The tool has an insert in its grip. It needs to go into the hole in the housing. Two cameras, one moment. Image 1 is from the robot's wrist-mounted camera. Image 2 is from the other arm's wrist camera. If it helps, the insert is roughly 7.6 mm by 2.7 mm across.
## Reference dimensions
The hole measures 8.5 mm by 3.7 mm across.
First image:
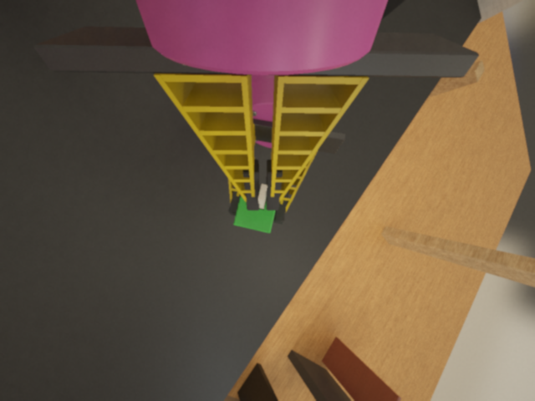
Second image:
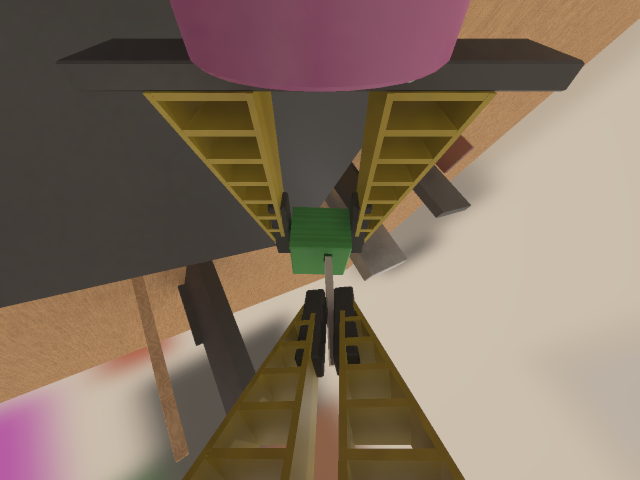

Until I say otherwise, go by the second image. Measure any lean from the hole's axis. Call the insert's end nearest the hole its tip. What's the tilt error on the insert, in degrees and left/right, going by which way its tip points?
2° left

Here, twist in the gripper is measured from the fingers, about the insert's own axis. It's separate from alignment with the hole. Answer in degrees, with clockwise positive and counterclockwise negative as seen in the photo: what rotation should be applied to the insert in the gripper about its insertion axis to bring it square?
-13°

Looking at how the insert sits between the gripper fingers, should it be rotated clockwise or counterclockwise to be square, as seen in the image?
Counterclockwise
